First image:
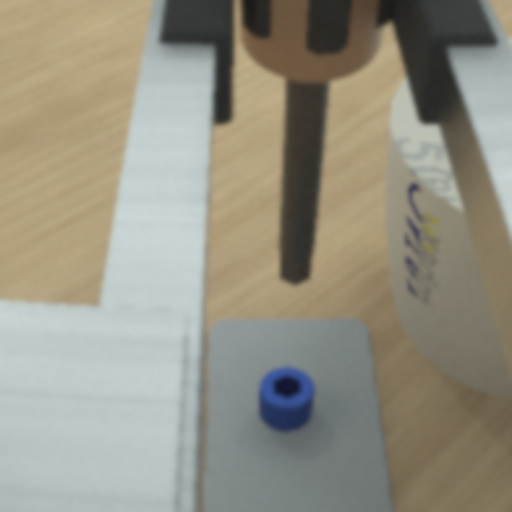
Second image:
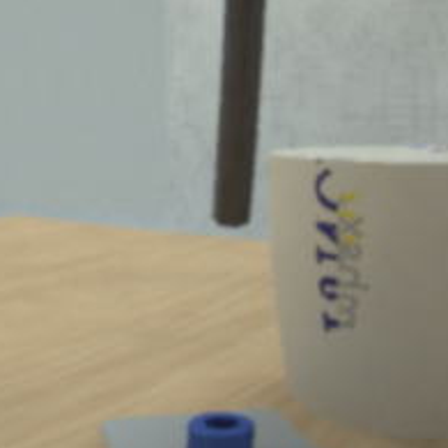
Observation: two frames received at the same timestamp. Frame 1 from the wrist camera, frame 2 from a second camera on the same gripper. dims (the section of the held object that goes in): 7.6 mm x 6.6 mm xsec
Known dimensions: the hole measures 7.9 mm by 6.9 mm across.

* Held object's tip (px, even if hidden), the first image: x=294, y=272
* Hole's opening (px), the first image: x=287, y=386
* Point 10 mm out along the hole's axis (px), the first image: x=288, y=361
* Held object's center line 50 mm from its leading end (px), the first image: x=305, y=123
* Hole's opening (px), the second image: x=221, y=423
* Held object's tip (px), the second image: x=230, y=222
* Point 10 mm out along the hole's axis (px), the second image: x=224, y=375
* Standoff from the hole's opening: 40 mm
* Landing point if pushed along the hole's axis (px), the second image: x=221, y=423
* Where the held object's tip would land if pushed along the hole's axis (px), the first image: x=287, y=386
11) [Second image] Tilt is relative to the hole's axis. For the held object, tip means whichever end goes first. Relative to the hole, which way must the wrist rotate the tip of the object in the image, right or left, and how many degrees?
Right, 3 degrees
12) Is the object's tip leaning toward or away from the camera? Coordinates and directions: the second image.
It's leaning away from the camera.
